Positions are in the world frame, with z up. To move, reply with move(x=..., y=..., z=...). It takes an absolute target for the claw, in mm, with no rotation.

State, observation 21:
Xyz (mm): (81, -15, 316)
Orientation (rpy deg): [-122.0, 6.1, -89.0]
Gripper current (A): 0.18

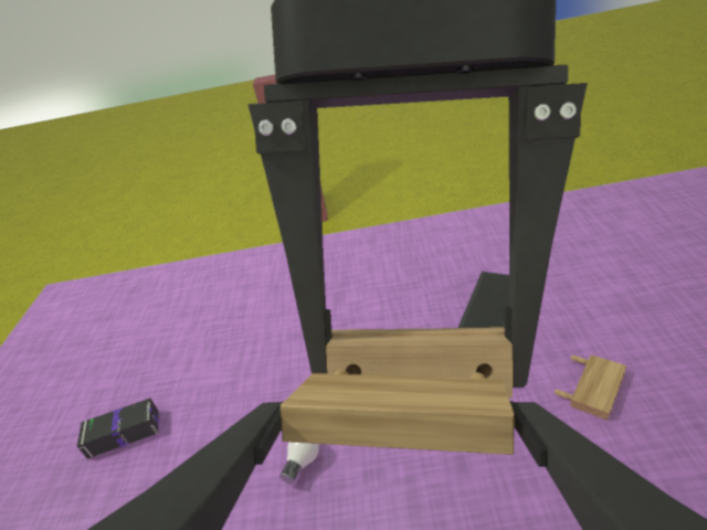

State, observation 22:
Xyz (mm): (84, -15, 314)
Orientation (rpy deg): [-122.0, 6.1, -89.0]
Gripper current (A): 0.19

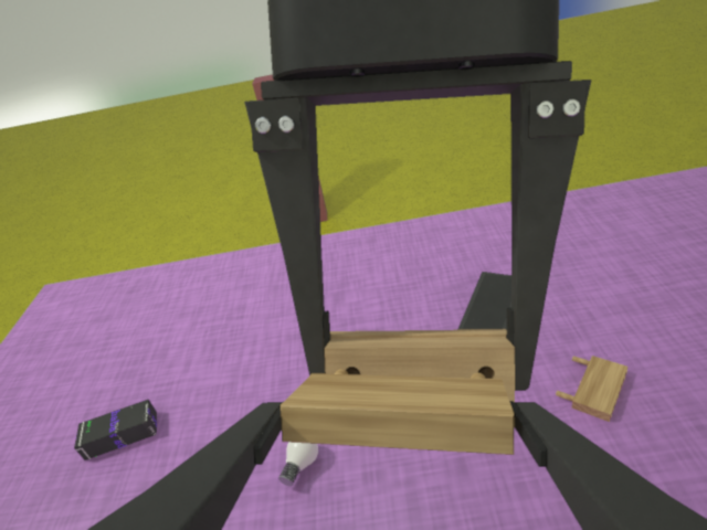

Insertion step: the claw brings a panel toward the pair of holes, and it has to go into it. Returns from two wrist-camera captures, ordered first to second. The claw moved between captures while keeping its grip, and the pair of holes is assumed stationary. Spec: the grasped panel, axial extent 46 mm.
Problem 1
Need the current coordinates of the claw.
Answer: (84, -15, 314)
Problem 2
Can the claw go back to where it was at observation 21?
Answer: move(x=81, y=-15, z=316)
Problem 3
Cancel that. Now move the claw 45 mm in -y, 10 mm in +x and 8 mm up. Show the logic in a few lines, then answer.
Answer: Now at (84, -15, 314)
Move by (10, -45, 8)
x: 84 + 10 = 94
y: -15 - 45 = -60
z: 314 + 8 = 322
=> move(x=94, y=-60, z=322)
